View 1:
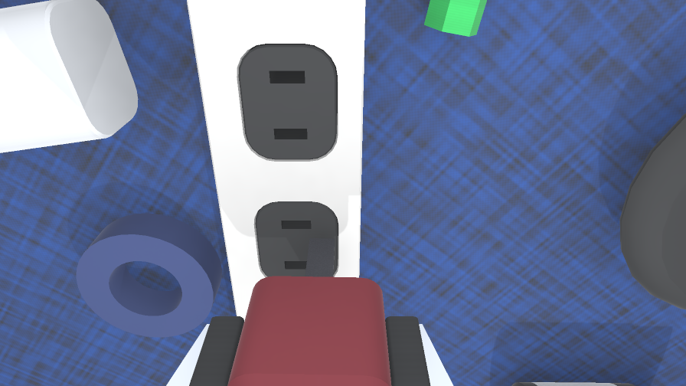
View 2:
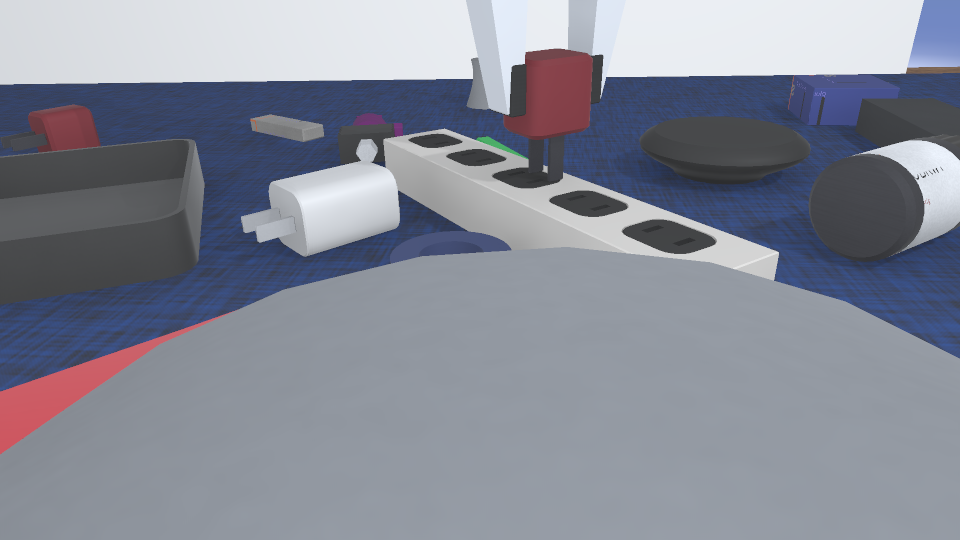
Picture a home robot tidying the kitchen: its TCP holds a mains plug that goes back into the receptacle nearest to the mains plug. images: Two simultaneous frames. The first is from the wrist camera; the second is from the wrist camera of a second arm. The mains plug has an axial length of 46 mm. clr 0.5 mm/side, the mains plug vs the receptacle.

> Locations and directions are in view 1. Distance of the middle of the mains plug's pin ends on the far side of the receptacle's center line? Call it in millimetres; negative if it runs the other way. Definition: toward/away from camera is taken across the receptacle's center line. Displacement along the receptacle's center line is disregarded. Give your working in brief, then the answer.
View 1: leading end at (322, 259), receptacle at (297, 245)
View 2: leading end at (545, 176), receptacle at (525, 177)
Let g be the gap along the axis, d the offset away from view 1's camera, and s the offset to the right in view 1
s ≈ 6.8 mm
In view 1 it looks 2.7 mm out along the axis: 0.59 g + 0.8 d - 0.04 s = 2.7
In view 2 it looks 0.4 mm out along the axis: 0.95 g - 0.26 d + 0.14 s = 0.4
Solving: g = 0.4 mm, d = 3.4 mm
Answer: 3.4

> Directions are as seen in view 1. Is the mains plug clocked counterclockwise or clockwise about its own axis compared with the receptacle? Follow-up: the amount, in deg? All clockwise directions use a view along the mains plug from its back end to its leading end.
clockwise, 1°

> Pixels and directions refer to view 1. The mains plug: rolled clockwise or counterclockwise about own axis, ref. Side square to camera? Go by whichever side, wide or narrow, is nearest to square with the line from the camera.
counterclockwise

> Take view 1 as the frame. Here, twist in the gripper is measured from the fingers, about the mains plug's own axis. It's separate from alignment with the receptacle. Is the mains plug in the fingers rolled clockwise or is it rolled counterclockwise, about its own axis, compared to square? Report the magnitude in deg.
clockwise, 1°

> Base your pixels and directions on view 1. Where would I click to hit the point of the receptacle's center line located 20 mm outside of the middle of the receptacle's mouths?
(289, 299)

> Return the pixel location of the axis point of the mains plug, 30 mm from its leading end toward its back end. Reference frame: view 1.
(315, 353)

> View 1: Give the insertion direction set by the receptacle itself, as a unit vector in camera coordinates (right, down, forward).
[0.00, -0.49, 0.87]

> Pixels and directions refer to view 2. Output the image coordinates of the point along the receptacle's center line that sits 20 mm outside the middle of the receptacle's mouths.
(525, 126)

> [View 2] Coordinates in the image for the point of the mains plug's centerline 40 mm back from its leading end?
(547, 70)

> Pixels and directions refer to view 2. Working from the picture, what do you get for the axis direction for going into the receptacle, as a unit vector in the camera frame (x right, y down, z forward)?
[0.03, 0.90, 0.43]

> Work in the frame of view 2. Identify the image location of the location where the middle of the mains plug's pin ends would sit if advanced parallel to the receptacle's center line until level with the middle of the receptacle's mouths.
(545, 176)

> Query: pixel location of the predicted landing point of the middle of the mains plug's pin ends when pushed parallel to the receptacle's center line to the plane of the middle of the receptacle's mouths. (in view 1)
(322, 258)
